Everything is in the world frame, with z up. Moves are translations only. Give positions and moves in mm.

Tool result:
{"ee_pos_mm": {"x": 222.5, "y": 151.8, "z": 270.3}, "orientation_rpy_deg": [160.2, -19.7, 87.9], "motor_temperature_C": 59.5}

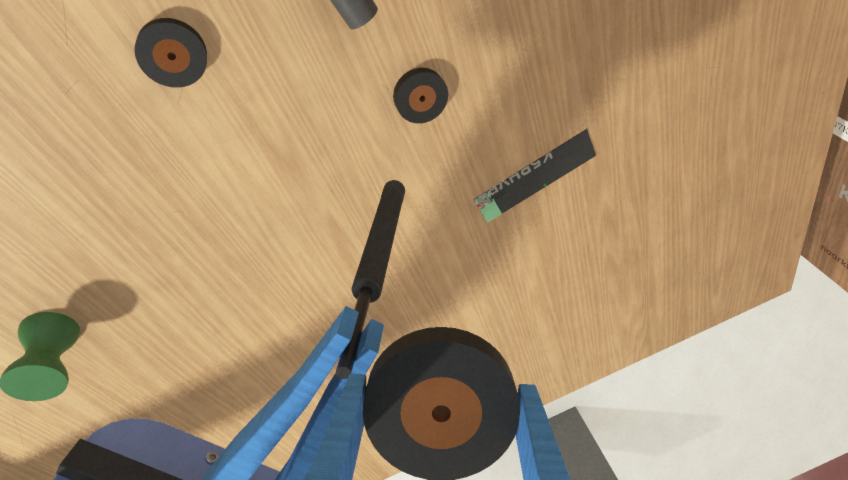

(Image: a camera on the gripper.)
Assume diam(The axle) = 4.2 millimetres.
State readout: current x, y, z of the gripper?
{"x": 222.5, "y": 151.8, "z": 270.3}
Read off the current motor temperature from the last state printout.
59.5 C
